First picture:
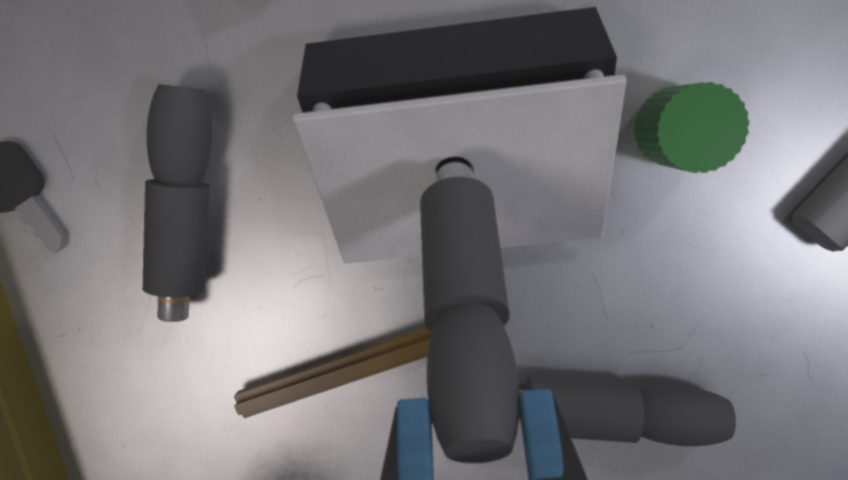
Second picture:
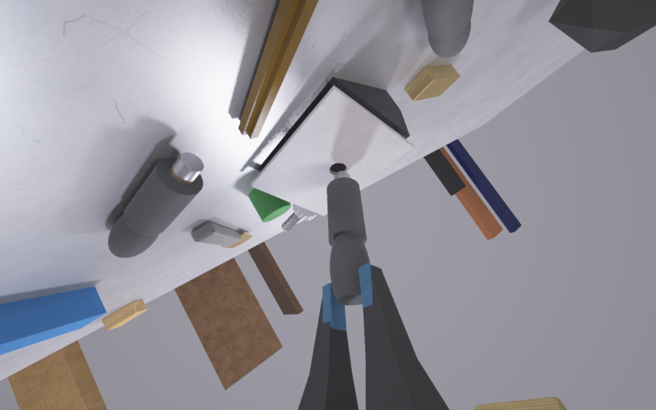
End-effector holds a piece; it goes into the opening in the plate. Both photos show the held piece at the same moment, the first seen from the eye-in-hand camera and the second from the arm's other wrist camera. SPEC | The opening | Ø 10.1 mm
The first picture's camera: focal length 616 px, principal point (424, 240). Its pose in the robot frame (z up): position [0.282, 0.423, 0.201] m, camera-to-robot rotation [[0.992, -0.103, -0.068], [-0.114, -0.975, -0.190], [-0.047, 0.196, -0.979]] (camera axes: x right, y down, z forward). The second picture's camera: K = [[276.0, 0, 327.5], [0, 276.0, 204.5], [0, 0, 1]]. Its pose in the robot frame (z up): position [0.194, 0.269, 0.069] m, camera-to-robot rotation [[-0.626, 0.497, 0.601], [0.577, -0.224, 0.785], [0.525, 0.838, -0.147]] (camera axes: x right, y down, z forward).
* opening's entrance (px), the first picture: (453, 171)
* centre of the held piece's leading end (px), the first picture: (454, 174)
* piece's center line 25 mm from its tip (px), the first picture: (460, 248)
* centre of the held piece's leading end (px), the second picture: (342, 176)
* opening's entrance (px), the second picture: (338, 169)
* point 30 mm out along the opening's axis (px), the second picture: (342, 209)
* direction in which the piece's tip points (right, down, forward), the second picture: [-0.03, -0.78, 0.62]
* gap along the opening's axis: 4.2 mm
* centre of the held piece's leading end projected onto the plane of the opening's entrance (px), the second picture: (341, 171)
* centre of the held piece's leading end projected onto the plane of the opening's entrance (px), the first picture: (453, 164)

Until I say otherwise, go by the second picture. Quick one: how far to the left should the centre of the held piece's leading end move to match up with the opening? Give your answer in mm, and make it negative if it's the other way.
+1.8

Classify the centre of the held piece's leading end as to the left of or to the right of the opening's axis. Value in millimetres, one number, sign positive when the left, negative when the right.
-1.8

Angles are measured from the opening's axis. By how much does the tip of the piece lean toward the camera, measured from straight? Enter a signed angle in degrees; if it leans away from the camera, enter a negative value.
-1.8°

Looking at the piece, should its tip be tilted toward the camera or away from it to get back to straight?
toward

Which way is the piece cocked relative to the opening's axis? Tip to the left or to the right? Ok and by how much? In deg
1.2 degrees right

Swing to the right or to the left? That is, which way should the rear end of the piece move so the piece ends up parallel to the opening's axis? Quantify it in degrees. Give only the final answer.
1.2 degrees right

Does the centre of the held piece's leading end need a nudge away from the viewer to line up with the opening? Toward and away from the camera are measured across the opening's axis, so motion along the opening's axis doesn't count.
no

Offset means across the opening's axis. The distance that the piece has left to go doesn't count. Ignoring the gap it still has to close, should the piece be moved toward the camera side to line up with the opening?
Yes

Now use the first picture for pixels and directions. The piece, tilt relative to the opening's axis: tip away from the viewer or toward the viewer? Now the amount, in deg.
2.1 degrees toward

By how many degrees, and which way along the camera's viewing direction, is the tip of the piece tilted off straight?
2.1° toward the camera
